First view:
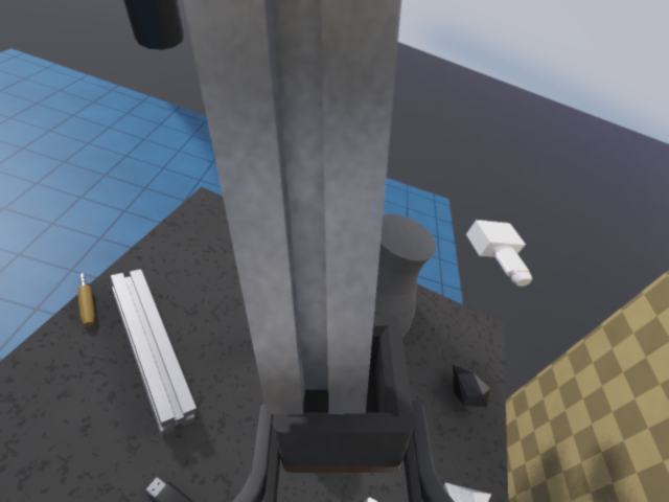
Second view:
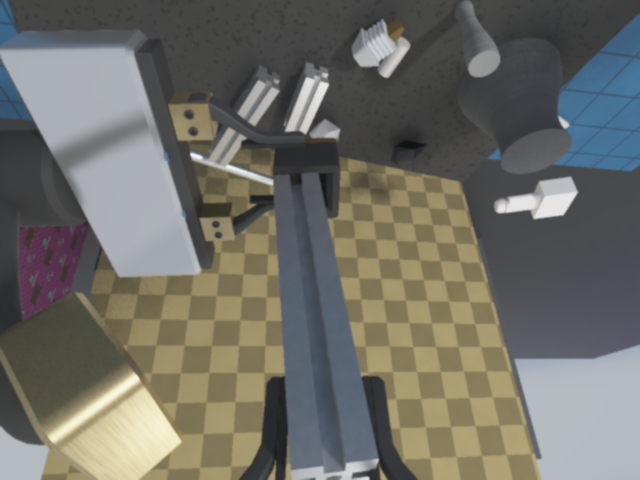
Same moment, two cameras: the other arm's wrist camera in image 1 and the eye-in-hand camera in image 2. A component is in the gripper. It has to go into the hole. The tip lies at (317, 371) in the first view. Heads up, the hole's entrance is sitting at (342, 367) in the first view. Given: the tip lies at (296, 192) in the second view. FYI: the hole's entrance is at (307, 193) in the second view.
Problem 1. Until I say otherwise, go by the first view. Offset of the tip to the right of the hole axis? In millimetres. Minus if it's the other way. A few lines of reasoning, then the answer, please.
Tip at (317, 371), hole at (342, 367)
Gap along the axis ≈ 6.6 mm
Pushed straight in, it lands at (318, 386)
Its miss has a component of 24.3 px left
Scale that way ≈ 4.21 px/mm
Offset = 24.3 / 4.21 = 5.8 mm
Final answer: -5.8
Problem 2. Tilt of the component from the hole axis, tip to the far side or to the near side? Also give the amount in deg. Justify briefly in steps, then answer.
Tip at (317, 371)
50 mm back along its center line: (307, 165)
If it were straight, that would be at (308, 182)
The difference has a component of 18.3 px to the far side
At about 4.0 px/mm, that's 18.3 / 4.0 = 4.6 mm
Its back end leans asin(4.6 / 50) = 5° that way, so its tip points to the near side
Final answer: Near side, 5°
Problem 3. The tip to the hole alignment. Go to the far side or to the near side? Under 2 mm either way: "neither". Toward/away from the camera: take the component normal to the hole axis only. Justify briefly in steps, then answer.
The first view: tip at (317, 371), hole at (342, 367)
The second view: tip at (296, 192), hole at (307, 193)
Let g be the gap along the axis, d the offset away from the first view's camera, and s the offset to the right in the first view
s ≈ -5.8 mm
In the first view it looks -1.2 mm out along the axis: 0.5 g + 0.86 d + 0.05 s = -1.2
In the second view it looks -0.6 mm out along the axis: 0.6 g - 0.01 d + 0.8 s = -0.6
Solving: g = 6.7 mm, d = -4.9 mm
Final answer: Far side
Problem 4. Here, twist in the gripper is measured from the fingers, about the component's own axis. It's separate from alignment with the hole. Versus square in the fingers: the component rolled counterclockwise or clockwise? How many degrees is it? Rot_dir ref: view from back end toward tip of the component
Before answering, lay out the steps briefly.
Across its tip, its midline runs from (272, 371) to (362, 371)
Square in the fingers, that would run from (272, 371) to (362, 371)
So it's rolled about 0°
Final answer: 0°
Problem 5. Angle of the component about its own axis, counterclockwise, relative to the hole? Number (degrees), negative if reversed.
0
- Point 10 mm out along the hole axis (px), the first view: (343, 344)
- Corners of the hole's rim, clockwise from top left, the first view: (302, 332), (381, 332), (389, 408), (297, 408)
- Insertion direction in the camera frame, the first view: [0.00, 0.71, 0.70]
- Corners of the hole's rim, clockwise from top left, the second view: (284, 176), (328, 175), (328, 210), (287, 210)
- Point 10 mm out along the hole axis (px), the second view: (307, 206)
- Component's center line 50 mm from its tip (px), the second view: (306, 273)
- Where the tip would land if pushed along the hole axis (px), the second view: (296, 184)
